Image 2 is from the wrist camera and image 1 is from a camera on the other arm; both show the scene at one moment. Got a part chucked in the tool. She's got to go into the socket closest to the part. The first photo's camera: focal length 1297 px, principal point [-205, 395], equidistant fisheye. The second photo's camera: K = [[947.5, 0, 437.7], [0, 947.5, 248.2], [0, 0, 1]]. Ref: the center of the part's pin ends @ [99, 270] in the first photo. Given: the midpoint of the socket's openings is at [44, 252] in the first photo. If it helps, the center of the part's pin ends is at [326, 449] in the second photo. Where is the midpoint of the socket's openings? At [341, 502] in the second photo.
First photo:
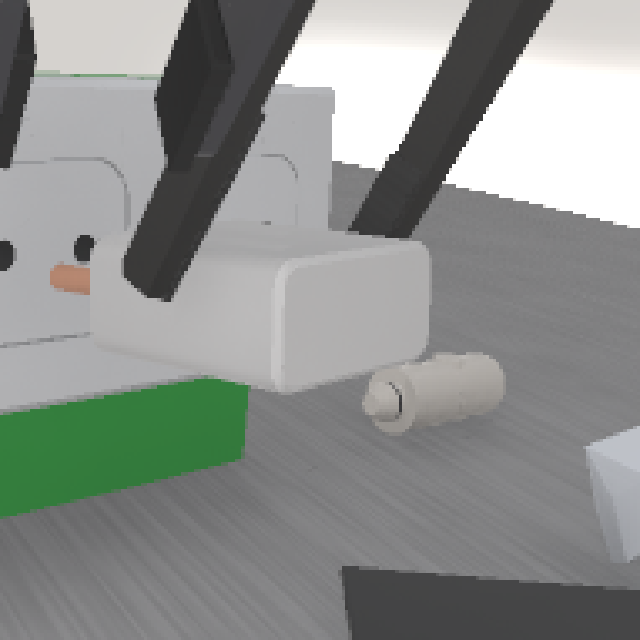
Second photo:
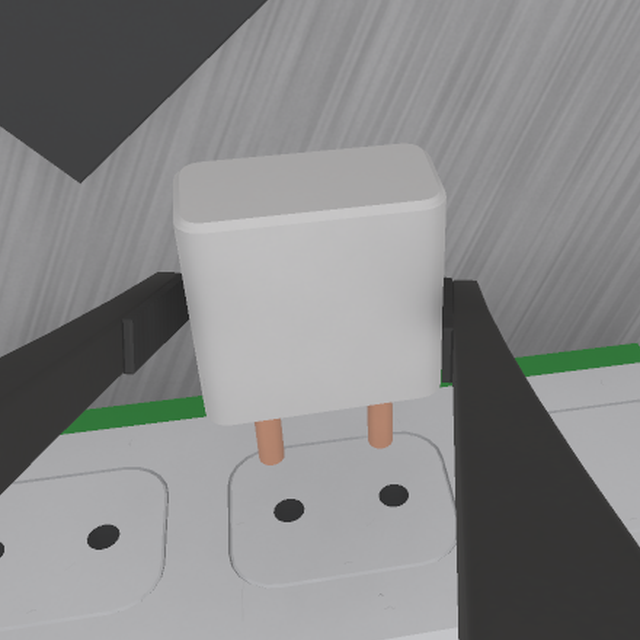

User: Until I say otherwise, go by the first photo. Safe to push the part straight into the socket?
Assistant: No. Swing the part's tail end 2° down in the image, pivoting on its tip. Move the part 1 mm up in the image and 2 mm towards the camera. Then guide it straight in.
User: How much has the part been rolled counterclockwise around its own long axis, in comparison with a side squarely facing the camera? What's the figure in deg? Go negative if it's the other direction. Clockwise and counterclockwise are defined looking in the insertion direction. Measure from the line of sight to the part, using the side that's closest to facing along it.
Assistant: 12
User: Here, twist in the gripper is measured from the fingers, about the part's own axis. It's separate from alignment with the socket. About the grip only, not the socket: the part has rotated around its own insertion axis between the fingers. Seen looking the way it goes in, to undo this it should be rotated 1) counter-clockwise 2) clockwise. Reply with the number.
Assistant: 2
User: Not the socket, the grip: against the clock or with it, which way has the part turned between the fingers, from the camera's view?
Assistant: against
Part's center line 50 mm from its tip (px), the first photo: [334, 309]
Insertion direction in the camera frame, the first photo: [-0.49, -0.22, 0.84]
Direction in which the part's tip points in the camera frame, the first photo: [-0.49, -0.18, 0.85]
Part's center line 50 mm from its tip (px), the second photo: [310, 210]
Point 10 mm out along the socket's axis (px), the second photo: [339, 463]
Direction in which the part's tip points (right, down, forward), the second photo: [-0.02, 0.81, 0.58]
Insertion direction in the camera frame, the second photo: [-0.01, 0.84, 0.55]
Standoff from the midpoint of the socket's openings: 12 mm
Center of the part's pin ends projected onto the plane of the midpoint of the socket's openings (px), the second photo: [330, 498]
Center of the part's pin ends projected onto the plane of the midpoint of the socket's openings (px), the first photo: [52, 259]
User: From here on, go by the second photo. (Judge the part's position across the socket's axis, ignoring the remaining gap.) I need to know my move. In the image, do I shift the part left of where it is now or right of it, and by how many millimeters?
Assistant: Right of it, 2 mm
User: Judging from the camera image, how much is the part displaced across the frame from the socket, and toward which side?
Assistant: 2 mm toward the left
